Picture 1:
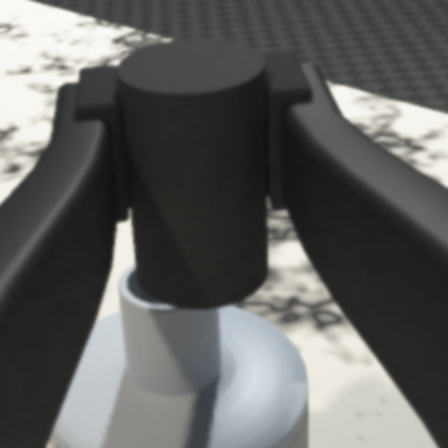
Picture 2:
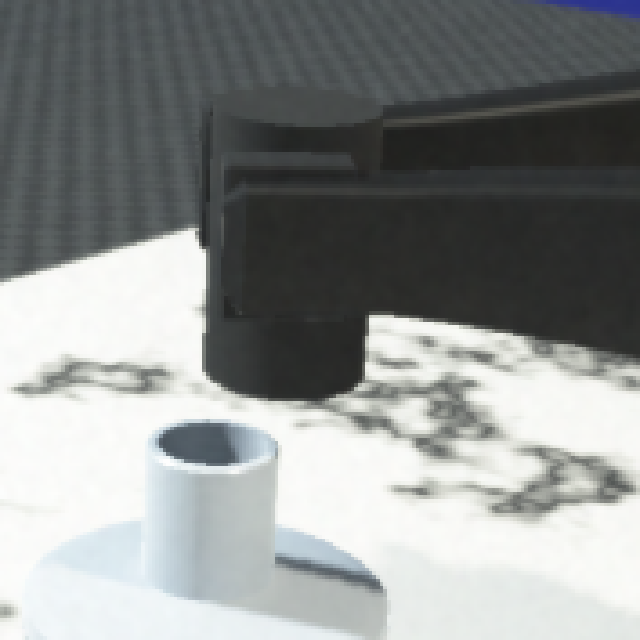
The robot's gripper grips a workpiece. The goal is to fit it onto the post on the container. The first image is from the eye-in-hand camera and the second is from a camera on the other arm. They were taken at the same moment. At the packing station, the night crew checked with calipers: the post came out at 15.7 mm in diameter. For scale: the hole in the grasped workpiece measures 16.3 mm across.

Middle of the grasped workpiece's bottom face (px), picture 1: (202, 271)
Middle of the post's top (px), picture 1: (167, 280)
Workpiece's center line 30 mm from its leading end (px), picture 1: (191, 77)
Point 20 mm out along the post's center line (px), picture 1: (158, 166)
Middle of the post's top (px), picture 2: (212, 443)
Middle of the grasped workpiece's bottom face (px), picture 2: (283, 372)
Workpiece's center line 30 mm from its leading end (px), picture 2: (297, 122)
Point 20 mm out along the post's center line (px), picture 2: (220, 279)
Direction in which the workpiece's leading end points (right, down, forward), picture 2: [-0.04, 0.94, 0.34]
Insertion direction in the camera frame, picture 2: [-0.04, 0.94, 0.34]
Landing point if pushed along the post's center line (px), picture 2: (280, 426)
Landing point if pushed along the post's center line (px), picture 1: (204, 310)

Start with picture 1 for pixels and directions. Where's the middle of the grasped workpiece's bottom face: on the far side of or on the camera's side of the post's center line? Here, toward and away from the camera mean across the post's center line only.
Camera's side

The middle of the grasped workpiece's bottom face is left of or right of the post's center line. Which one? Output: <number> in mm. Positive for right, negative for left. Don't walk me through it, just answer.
5.3

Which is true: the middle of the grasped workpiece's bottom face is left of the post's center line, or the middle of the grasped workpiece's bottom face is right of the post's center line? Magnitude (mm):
Right, 5.3 mm

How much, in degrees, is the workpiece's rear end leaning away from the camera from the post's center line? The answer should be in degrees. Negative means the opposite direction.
0

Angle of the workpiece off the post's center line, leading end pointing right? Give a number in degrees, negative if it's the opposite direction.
0

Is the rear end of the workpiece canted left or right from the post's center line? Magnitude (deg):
0°

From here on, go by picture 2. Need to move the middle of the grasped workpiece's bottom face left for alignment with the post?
Yes

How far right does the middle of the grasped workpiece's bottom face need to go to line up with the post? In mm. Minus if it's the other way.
-7.8
